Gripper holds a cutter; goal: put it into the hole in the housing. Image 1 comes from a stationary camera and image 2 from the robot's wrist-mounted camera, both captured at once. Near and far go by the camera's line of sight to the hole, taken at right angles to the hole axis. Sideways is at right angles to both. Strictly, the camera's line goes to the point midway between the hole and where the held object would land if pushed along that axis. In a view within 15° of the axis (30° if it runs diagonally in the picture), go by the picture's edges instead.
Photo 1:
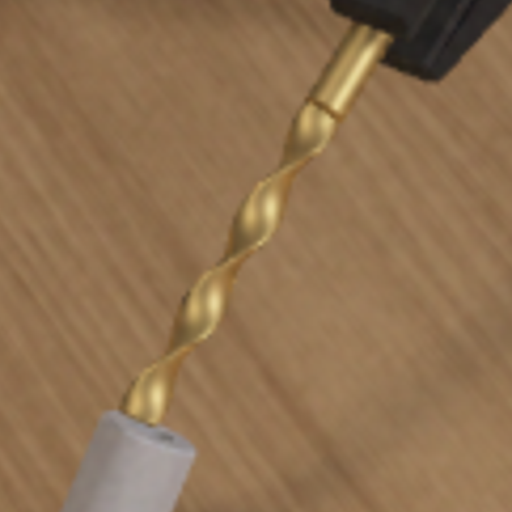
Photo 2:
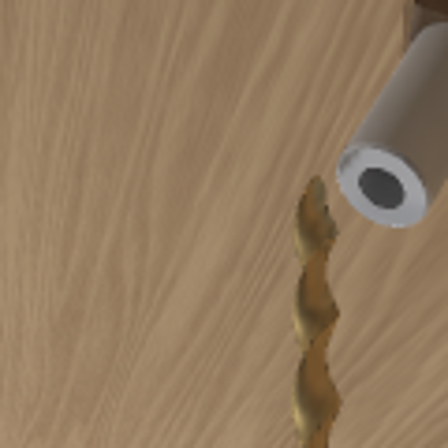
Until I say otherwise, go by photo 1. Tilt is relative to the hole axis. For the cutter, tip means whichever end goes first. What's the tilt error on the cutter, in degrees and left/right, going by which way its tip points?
8° left
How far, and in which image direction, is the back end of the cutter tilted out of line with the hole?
8° to the right
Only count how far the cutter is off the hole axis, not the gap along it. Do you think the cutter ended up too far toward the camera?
Yes
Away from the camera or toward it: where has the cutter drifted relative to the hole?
Toward it
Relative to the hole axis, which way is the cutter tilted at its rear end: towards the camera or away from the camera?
away
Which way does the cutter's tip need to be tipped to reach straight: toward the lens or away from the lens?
Away from the lens, by 24°.
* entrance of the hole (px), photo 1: (150, 430)
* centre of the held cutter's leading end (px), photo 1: (136, 418)
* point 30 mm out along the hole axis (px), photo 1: (267, 155)
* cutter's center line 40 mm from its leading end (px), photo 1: (338, 87)
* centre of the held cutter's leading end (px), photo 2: (316, 194)
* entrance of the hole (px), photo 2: (381, 188)
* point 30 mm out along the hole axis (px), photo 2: (244, 412)
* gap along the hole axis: 1.8 mm
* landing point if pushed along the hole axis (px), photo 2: (323, 182)
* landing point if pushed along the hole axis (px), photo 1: (129, 435)
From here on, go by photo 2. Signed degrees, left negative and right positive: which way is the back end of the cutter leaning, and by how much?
+21°
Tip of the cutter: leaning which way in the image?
Left
